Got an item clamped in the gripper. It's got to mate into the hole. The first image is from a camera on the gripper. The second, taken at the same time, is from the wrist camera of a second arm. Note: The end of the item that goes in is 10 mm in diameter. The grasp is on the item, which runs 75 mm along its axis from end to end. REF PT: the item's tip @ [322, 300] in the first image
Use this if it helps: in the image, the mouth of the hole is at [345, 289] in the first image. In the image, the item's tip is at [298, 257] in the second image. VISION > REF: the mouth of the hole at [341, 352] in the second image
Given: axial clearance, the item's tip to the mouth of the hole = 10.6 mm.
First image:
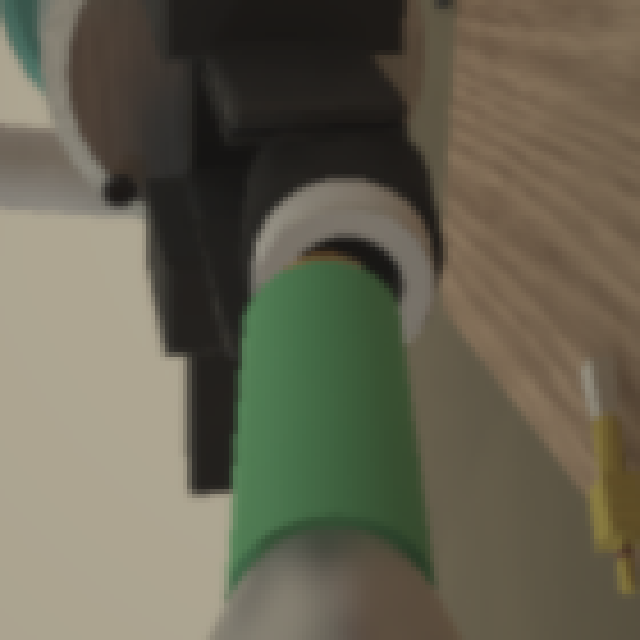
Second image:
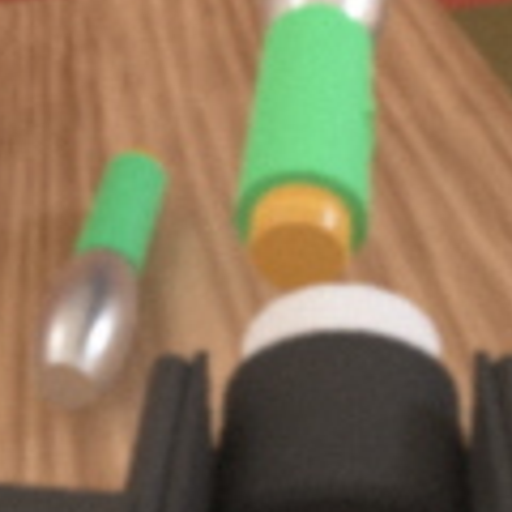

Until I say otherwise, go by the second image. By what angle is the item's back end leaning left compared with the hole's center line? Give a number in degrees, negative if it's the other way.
-2

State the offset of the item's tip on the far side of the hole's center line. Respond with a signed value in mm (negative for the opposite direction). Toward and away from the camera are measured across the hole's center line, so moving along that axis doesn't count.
-2.4

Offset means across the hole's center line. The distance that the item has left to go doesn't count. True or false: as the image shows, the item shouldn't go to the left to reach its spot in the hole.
True

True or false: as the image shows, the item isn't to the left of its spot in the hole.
False
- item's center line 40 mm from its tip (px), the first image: [331, 603]
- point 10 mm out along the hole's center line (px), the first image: [348, 338]
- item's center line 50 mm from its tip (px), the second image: [322, 11]
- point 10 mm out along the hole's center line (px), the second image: [341, 279]
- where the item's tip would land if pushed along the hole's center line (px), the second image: [294, 333]
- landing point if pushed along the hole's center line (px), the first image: [321, 249]

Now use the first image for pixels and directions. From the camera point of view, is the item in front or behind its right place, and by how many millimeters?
In front, 4.4 mm

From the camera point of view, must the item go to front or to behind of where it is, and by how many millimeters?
To behind, 4.4 mm
